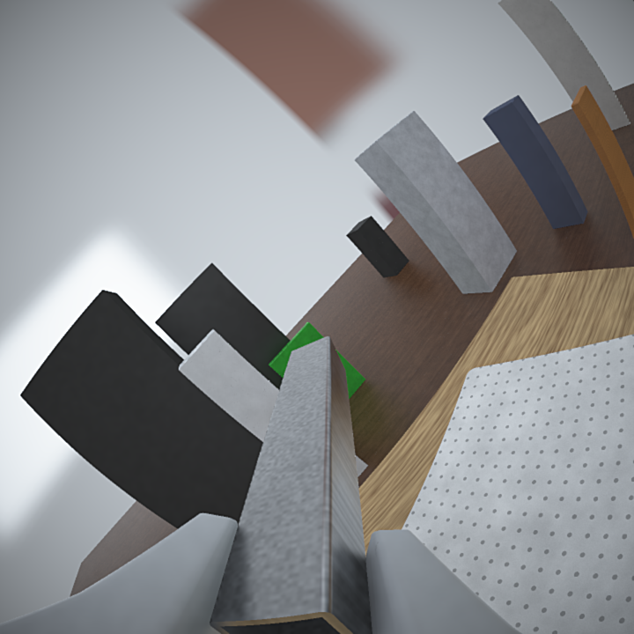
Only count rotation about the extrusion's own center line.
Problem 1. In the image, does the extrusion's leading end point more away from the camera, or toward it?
Away
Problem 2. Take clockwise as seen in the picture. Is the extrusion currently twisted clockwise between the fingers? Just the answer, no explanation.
No
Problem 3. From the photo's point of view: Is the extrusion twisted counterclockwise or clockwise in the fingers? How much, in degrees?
29° counterclockwise
